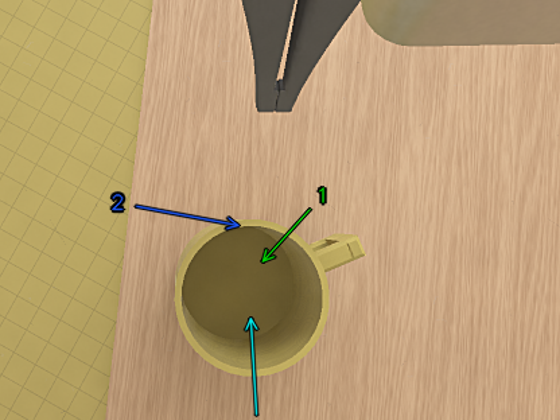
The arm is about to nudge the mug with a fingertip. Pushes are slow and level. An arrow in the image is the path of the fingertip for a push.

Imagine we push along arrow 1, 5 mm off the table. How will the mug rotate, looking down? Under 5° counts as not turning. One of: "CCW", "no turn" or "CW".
no turn
